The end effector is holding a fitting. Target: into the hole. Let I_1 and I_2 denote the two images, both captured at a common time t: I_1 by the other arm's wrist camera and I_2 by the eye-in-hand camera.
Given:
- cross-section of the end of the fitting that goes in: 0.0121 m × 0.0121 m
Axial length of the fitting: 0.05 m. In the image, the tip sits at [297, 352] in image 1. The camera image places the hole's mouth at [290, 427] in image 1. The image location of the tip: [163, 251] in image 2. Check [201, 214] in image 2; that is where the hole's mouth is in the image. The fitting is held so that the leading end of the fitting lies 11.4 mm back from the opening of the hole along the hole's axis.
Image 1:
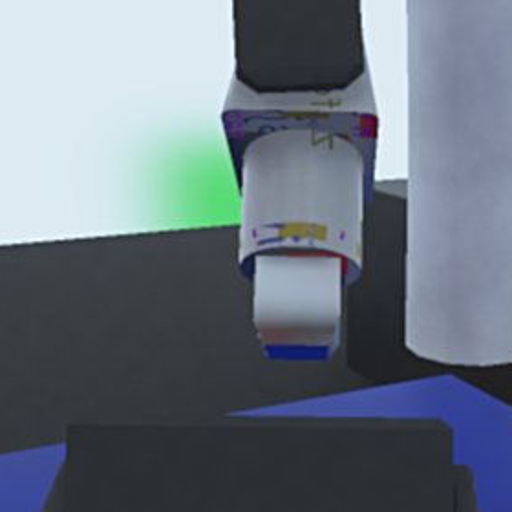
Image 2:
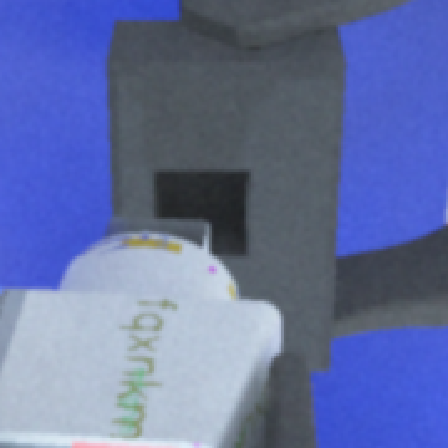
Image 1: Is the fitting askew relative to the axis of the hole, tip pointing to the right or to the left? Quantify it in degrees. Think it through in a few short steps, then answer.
Tip at [297, 352]
30 mm back along its center line: [303, 162]
If it were straight, that would be at [301, 155]
The difference has a component of 2.7 px to the right
At about 6.61 px/mm, that's 2.7 / 6.61 = 0.4 mm
Its back end leans asin(0.4 / 30) = 1° that way, so its tip points to the left
Answer: 1° left
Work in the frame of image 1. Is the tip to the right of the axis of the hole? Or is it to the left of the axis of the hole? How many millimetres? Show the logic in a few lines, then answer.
Tip at [297, 352], hole at [290, 427]
Gap along the axis ≈ 11.4 mm
Pushed straight in, it lands at [296, 429]
Its miss has a component of 5.4 px to the right
Scale that way ≈ 7.0 px/mm
Offset = 5.4 / 7.0 = 0.8 mm
Answer: 0.8 mm right
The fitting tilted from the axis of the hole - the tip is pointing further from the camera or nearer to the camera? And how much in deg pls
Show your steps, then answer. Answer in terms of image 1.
Tip at [297, 352]
30 mm back along its center line: [303, 162]
If it were straight, that would be at [301, 155]
The difference has a component of 6.2 px further from the camera
At about 2.38 px/mm, that's 6.2 / 2.38 = 2.6 mm
Its back end leans asin(2.6 / 30) = 5° that way, so its tip points nearer to the camera
Answer: 5° nearer
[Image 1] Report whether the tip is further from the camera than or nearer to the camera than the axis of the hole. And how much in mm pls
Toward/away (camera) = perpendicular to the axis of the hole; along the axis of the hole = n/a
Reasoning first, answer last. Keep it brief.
Image 1: tip at [297, 352], hole at [290, 427]
Image 2: tip at [163, 251], hole at [201, 214]
Let g be the gap along the axis, d the offset away from image 1's camera, and s the offset to the right in image 1
s ≈ 0.8 mm
In image 1 it looks 10.9 mm out along the axis: 1.0 g - 0.08 d = 10.9
In image 2 it looks -4.6 mm across the axis (right is positive): -1.0 d - 0.08 s = -4.6
Solving: g = 11.3 mm, d = 4.5 mm
Answer: 4.5 mm further
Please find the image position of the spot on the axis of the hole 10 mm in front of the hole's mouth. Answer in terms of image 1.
[291, 356]
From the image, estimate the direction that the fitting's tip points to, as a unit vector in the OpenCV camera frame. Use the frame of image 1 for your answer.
[-0.02, 0.98, -0.19]
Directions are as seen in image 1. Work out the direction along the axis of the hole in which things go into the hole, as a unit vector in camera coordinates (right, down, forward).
[-0.01, 0.99, -0.11]
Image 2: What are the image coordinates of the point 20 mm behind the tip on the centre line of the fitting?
[140, 335]
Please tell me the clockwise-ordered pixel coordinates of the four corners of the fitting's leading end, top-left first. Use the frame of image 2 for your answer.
[126, 217], [199, 220], [199, 284], [128, 280]
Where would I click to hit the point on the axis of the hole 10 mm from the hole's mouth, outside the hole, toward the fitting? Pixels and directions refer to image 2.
[200, 250]
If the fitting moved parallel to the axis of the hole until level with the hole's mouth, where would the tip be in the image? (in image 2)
[167, 210]
